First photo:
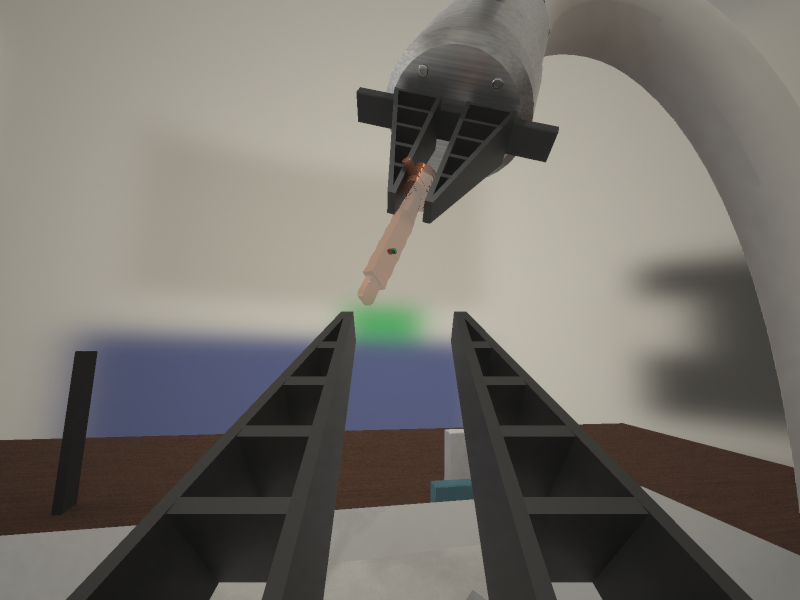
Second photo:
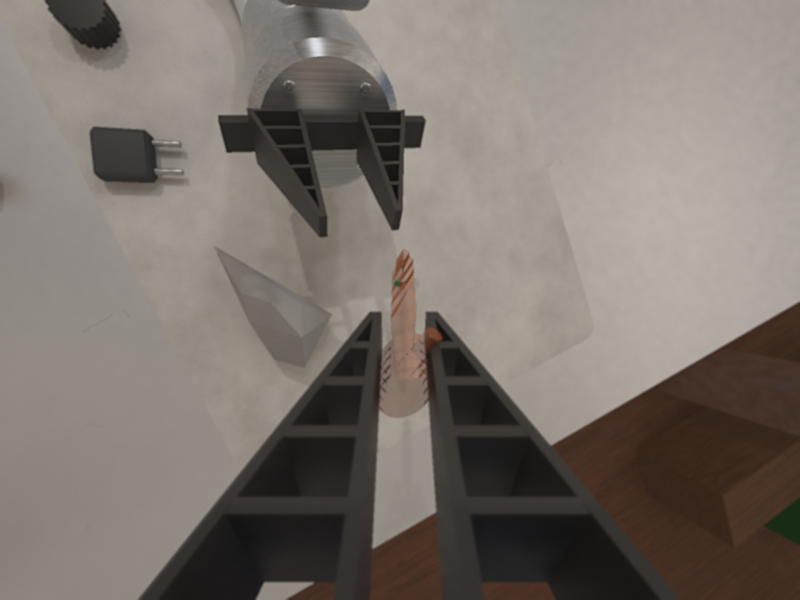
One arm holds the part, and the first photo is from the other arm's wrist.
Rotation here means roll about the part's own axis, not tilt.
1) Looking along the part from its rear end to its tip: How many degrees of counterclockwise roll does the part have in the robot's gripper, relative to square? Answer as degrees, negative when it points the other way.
-30

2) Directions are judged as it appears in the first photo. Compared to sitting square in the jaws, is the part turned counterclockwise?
yes

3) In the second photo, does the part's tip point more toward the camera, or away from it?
away

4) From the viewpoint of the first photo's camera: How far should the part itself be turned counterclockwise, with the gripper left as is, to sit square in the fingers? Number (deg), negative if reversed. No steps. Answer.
-30
